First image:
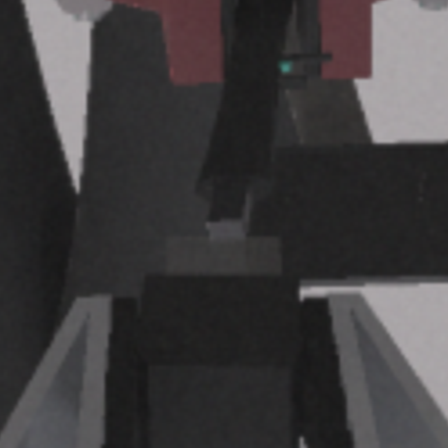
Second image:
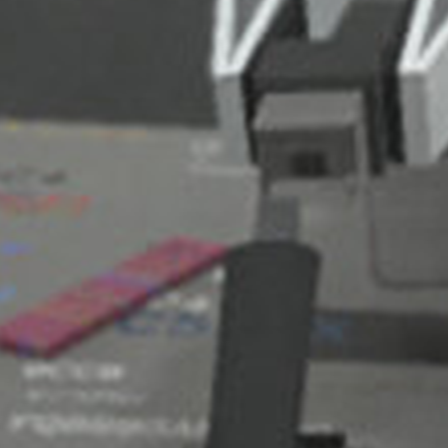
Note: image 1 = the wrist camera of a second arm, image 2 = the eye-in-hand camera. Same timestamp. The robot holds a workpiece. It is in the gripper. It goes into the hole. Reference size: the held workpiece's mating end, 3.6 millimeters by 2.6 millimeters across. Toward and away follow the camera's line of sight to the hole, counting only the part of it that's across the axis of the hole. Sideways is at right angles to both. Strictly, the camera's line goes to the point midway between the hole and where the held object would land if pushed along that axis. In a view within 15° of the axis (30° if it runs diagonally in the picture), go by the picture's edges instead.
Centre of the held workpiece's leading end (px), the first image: (226, 231)
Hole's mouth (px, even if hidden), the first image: (223, 280)
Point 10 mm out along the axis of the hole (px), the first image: (225, 231)
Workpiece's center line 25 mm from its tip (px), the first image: (246, 116)
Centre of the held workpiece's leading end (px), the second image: (279, 208)
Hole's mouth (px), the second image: (307, 167)
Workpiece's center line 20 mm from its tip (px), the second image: (264, 337)
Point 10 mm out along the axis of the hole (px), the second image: (293, 209)
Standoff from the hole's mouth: 16.9 mm
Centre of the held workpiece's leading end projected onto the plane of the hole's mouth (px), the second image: (303, 136)
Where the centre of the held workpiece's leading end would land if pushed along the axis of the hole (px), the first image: (224, 312)
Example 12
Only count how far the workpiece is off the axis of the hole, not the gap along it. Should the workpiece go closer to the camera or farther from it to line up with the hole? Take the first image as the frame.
Closer
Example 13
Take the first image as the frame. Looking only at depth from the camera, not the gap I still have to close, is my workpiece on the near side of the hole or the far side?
It's on the far side.
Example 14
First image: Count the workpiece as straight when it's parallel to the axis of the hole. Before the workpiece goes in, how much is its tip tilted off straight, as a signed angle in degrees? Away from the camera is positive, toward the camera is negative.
+6°
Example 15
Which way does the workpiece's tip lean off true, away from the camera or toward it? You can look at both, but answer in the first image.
Away
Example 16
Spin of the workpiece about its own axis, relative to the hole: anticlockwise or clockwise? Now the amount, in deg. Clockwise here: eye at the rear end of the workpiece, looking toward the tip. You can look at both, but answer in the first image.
6 degrees clockwise
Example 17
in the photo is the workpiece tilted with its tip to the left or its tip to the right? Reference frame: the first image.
left
